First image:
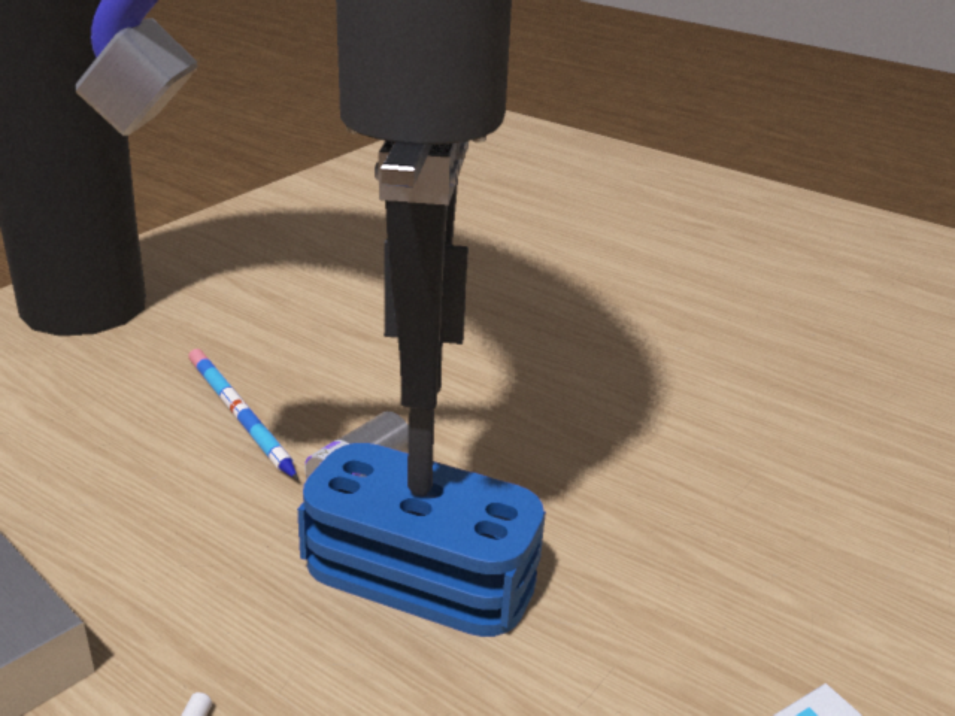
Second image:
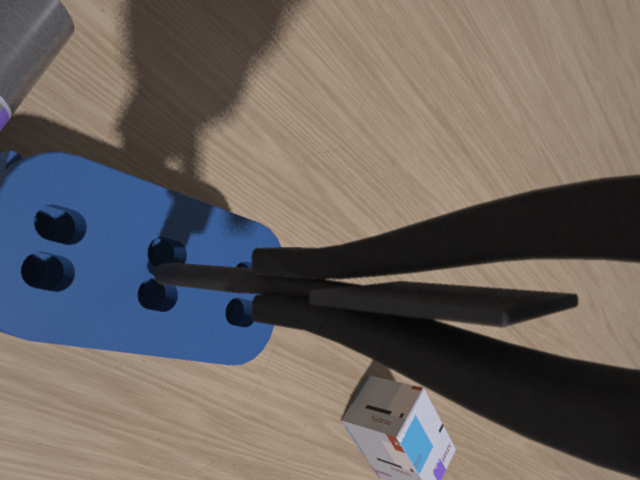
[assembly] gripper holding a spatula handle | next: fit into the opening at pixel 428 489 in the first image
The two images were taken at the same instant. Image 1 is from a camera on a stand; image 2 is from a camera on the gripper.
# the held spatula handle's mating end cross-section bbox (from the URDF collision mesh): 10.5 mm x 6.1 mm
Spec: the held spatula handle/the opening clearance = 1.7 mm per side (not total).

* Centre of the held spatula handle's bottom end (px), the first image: x=419, y=493
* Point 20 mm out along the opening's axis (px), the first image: x=429, y=451
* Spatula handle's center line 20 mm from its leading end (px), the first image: x=420, y=455
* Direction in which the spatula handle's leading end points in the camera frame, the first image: [-0.05, 0.85, 0.52]
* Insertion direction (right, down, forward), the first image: [-0.05, 0.85, 0.53]
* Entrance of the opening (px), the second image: x=167, y=254
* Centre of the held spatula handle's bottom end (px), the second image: x=162, y=272
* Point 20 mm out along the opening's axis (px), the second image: x=207, y=256
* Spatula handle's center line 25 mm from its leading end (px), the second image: x=214, y=277
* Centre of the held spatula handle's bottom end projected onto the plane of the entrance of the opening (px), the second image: x=159, y=272
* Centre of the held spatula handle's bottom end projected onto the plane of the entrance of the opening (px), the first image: x=419, y=496
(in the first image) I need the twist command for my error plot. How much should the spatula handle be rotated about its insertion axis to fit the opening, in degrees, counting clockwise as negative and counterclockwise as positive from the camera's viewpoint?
-15°
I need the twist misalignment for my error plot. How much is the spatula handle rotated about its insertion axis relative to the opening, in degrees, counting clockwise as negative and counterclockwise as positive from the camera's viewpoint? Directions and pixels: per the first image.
15°
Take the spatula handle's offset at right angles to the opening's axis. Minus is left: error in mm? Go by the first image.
-3.6 mm
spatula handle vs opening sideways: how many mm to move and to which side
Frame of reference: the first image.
3.6 mm, right
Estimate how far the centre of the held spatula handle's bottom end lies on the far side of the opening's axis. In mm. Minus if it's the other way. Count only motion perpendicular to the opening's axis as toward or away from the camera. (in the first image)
-5.0
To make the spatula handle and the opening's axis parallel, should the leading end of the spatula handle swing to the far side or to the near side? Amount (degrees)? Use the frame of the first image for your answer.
0°
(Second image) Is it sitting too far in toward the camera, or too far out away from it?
Too far in toward the camera
